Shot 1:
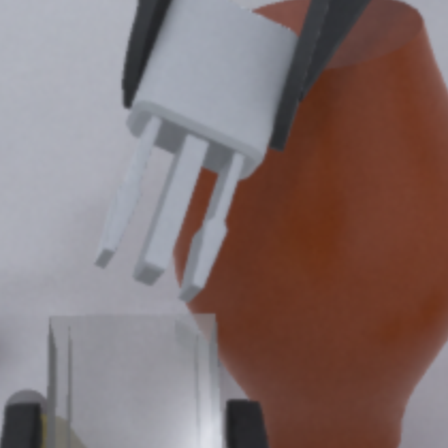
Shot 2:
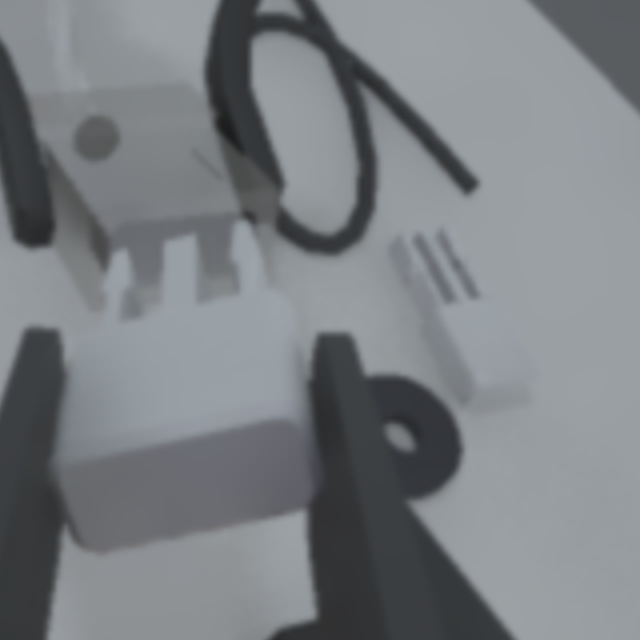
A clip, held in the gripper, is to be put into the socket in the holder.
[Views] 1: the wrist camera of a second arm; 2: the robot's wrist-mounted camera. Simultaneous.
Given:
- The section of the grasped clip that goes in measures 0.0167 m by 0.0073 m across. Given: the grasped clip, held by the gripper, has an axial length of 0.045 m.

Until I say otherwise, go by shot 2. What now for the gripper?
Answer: Swing the clip's tail end 18.4° right and 3.7° down in the image, pivoting on its tip. Twist it 15.4° clockwise, as seen from its tail end. Shift the clip 2 mm right and 2 mm down in the image. Then guide it straight in.
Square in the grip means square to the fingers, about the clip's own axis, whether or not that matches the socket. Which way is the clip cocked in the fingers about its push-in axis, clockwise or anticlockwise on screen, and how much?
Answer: anticlockwise, 15.4°
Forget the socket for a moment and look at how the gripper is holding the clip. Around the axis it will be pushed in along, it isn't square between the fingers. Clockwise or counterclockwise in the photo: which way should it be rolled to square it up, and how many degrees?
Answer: clockwise, 15.4 degrees
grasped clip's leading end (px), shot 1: (147, 276)
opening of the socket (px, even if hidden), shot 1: (132, 333)
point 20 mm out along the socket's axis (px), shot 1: (131, 210)
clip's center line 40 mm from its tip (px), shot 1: (225, 49)
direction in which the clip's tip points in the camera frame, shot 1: [-0.30, 0.91, -0.27]
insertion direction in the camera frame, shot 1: [0.02, 0.94, -0.34]
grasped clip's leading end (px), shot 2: (188, 266)
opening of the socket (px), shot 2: (184, 250)
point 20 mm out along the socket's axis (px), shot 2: (245, 327)
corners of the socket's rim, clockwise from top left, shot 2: (109, 224), (258, 209), (255, 274), (110, 291)
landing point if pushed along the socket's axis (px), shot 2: (166, 238)
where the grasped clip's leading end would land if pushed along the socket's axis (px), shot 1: (148, 328)
